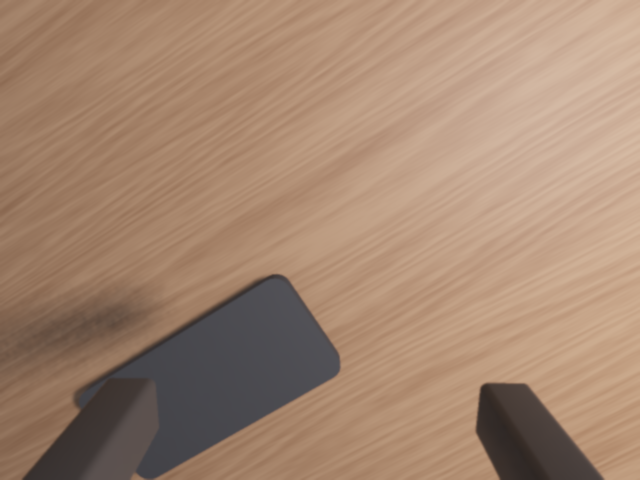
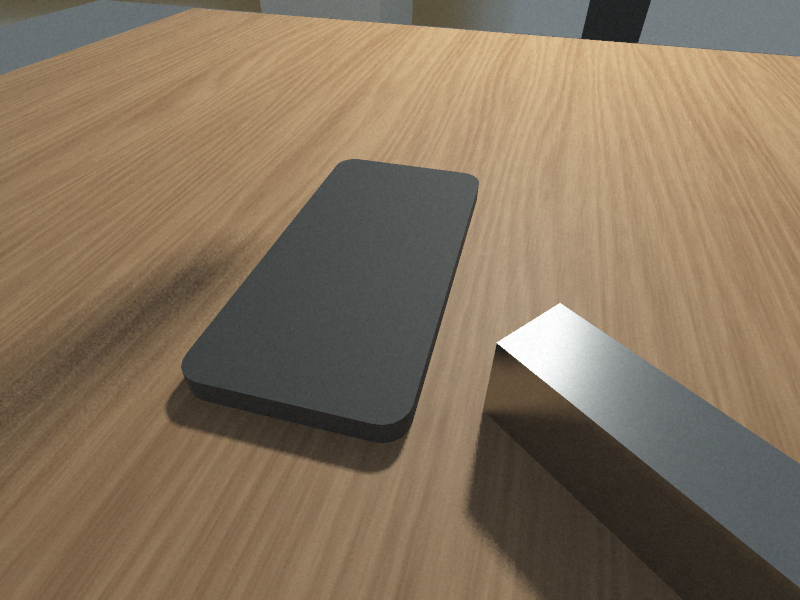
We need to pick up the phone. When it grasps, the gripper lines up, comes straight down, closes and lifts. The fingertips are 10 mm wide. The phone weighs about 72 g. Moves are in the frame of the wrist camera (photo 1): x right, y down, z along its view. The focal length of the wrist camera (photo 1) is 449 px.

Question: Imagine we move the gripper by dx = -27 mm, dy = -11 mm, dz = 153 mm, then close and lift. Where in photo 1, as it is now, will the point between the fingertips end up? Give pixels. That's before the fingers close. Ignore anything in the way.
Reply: [270, 284]

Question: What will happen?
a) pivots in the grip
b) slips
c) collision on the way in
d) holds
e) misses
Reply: b

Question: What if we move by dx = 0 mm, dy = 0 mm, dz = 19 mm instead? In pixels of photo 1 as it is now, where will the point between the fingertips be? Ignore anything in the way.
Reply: [317, 380]

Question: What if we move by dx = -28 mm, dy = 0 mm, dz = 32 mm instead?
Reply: [220, 366]

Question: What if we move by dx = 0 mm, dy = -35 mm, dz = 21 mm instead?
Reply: [317, 246]

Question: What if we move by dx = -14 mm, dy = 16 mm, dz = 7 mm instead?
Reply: [256, 463]

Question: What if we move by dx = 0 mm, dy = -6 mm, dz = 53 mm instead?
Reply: [318, 330]
